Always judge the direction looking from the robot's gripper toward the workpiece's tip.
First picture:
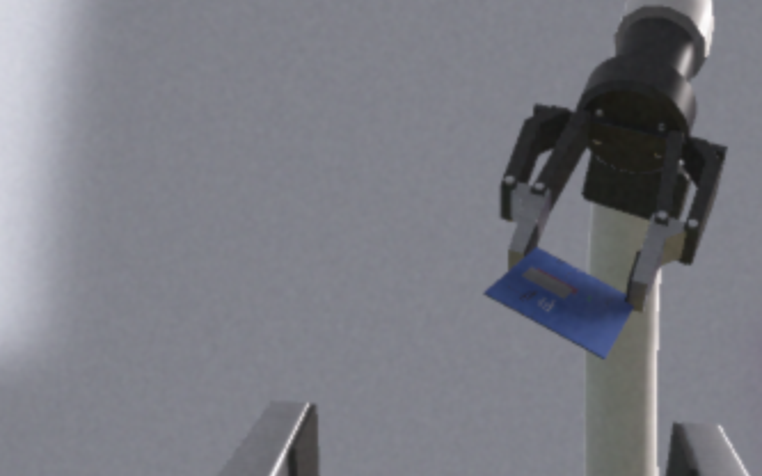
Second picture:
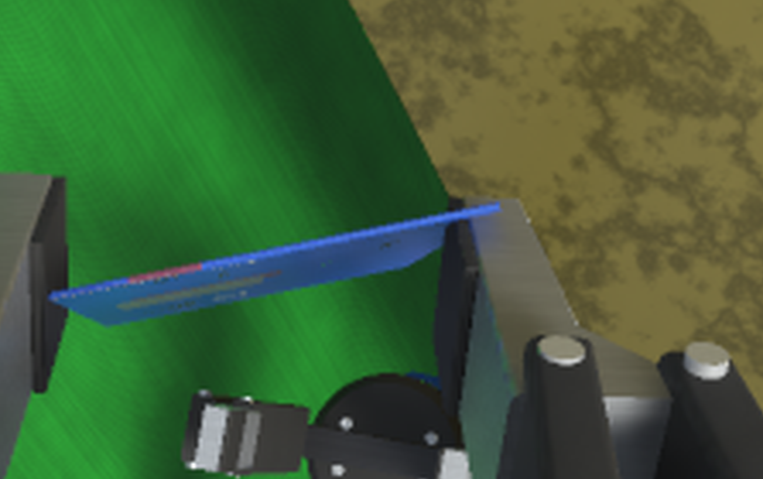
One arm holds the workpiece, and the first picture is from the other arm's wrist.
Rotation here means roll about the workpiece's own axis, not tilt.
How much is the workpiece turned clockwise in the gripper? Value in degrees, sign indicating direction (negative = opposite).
-14
